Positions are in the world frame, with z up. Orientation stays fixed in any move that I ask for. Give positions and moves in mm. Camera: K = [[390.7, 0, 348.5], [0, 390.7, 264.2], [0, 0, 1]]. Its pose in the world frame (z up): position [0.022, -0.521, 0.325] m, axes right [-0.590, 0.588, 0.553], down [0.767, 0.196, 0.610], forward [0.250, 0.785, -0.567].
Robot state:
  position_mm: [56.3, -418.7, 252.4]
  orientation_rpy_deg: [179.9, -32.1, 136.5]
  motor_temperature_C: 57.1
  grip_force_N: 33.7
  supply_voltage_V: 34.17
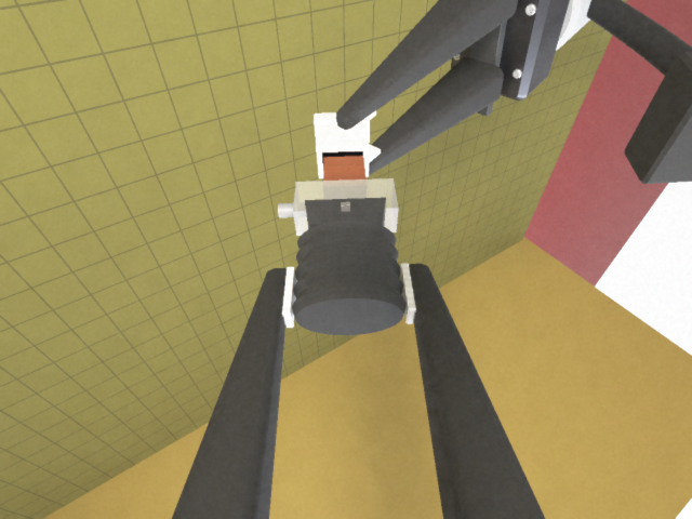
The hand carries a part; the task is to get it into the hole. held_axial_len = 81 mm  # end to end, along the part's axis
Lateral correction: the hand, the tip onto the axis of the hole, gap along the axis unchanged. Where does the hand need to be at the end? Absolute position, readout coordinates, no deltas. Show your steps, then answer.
Now at [56.3, -418.7, 252.4]
Move by [0.1, -0.4, -0.2]
x: 56.3 + 0.1 = 56.4
y: -418.7 - 0.4 = -419.1
z: 252.4 - 0.2 = 252.2
Answer: [56.4, -419.1, 252.2]

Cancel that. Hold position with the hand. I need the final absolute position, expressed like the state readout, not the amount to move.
[56.3, -418.7, 252.4]
